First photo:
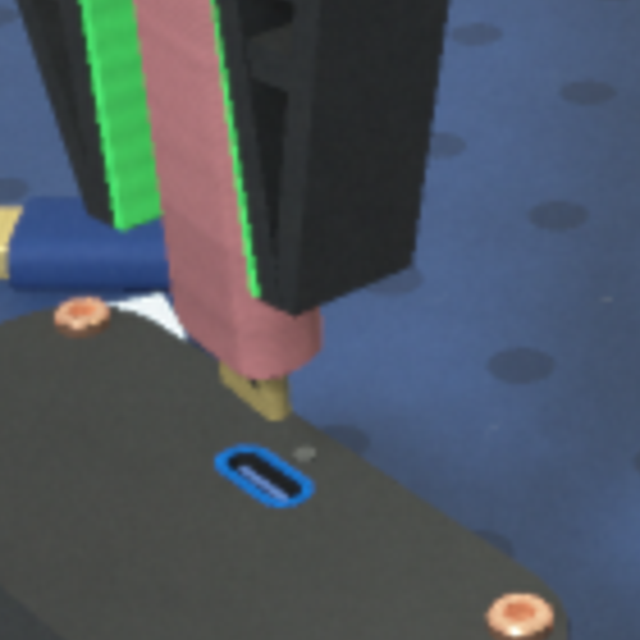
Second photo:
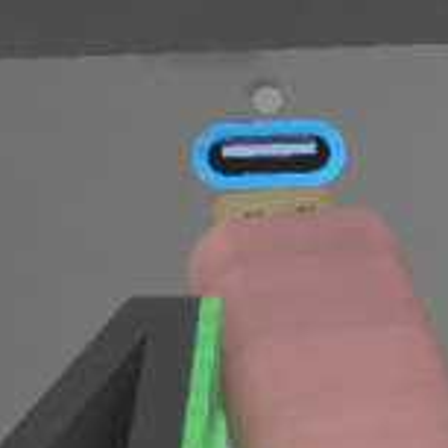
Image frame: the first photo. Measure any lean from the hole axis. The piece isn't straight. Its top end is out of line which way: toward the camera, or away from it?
toward
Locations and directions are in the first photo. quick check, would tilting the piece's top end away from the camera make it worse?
no
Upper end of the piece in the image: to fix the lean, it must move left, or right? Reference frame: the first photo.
right
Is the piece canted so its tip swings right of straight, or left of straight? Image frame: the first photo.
Right
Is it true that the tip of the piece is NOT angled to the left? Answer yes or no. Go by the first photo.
yes
